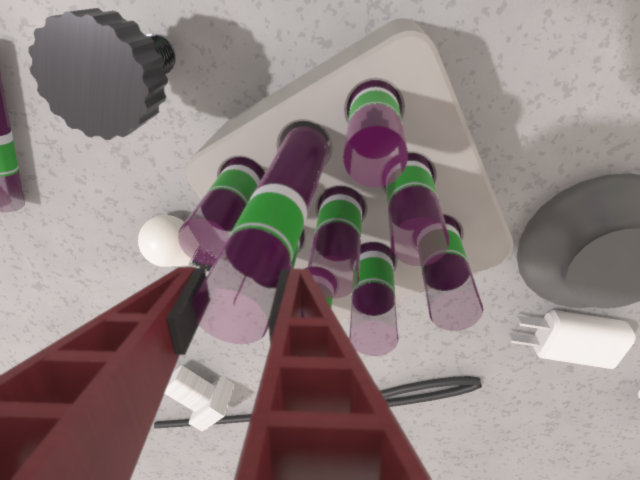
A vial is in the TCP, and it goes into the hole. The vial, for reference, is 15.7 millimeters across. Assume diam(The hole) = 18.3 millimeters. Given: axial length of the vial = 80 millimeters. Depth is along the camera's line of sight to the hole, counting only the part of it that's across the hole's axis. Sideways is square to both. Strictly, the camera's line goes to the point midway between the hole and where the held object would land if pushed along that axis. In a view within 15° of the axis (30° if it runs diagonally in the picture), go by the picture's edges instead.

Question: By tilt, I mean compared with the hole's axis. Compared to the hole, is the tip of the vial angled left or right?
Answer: Right.

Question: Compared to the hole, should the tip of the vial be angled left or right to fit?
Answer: Left.

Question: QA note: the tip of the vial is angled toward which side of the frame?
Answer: Right

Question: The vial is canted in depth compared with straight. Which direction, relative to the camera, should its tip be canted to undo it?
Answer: Away from the camera

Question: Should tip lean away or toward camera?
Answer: away

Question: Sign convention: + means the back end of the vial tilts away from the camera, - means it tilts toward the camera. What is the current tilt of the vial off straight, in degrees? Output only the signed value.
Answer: +6

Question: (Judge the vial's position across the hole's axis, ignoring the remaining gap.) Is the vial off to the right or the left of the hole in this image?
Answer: The right

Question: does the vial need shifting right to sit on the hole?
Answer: no

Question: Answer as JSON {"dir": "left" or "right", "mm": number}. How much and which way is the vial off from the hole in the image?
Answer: {"dir": "right", "mm": 0.7}

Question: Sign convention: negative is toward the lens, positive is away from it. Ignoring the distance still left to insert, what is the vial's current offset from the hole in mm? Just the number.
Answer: -1.8

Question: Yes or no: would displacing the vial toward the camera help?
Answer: No

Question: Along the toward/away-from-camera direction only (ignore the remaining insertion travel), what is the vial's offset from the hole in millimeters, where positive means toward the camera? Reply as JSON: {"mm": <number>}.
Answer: {"mm": 1.8}
